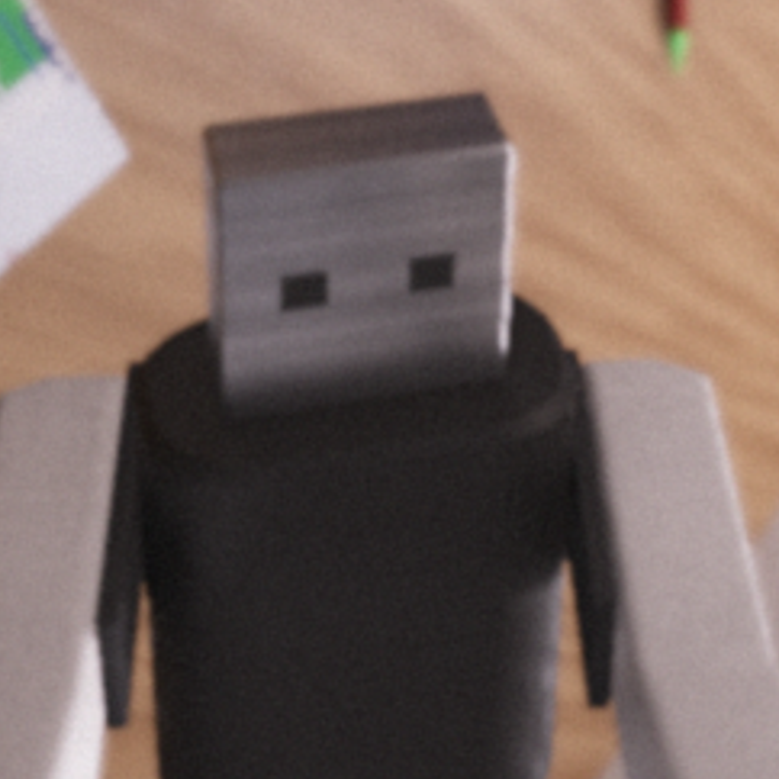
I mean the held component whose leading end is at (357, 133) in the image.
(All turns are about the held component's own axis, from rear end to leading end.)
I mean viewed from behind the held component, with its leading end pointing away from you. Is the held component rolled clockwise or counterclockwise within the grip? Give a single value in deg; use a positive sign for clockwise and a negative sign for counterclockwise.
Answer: 11
